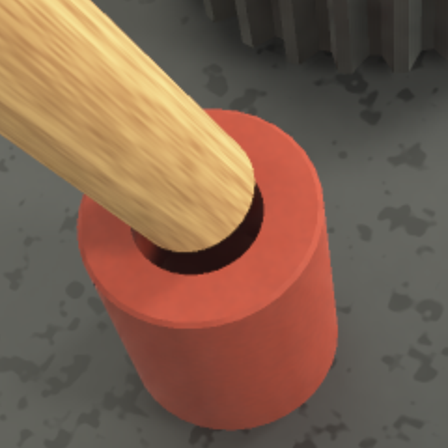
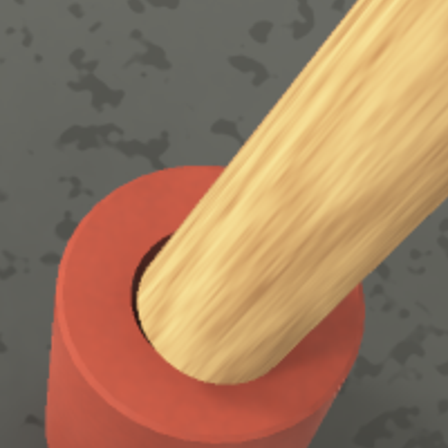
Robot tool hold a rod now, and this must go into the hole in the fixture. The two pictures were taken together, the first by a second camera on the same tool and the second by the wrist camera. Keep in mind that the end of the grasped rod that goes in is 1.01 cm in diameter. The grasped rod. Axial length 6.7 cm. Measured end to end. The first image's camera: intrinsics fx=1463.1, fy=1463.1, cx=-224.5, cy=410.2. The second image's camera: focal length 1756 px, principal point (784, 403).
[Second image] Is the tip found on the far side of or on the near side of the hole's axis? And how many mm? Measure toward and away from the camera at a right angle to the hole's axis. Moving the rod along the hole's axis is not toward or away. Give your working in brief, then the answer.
The second image: tip at (216, 312), hole at (216, 299)
The first image: tip at (192, 191), hole at (195, 214)
Let g be the gap along the axis, d the offset away from the second image's camera, and s the offset to the right in the second image
s ≈ 0.3 mm
In the second image it looks -0.8 mm out along the axis: 0.36 g + 0.93 d = -0.8
In the first image it looks 1.9 mm out along the axis: 0.43 g - 0.85 d + 0.29 s = 1.9
Solving: g = 1.4 mm, d = -1.4 mm
Answer: 1.4 mm to the near side
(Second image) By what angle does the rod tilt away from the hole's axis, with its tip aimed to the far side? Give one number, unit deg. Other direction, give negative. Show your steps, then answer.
Tip at (216, 312)
30 mm back along its center line: (415, 90)
If it were straight, that would be at (280, 108)
The difference has a component of 69.7 px to the far side
At about 17.17 px/mm, that's 69.7 / 17.17 = 4.1 mm
Its top leans asin(4.1 / 30) = 8° that way, so its tip points to the near side
Answer: -8
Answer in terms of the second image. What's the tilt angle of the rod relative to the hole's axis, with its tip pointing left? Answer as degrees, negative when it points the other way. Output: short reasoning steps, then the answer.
Tip at (216, 312)
30 mm back along its center line: (415, 90)
If it were straight, that would be at (280, 108)
The difference has a component of 124.7 px right
At about 20.24 px/mm, that's 124.7 / 20.24 = 6.2 mm
Its top leans asin(6.2 / 30) = 12° that way, so its tip points left
Answer: 12
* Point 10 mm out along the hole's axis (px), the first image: (179, 160)
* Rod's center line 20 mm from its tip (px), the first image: (93, 110)
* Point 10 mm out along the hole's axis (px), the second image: (233, 242)
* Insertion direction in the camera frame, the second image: [-0.39, 0.30, 0.87]
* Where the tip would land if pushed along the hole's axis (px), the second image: (214, 319)
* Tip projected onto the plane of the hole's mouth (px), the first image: (194, 198)
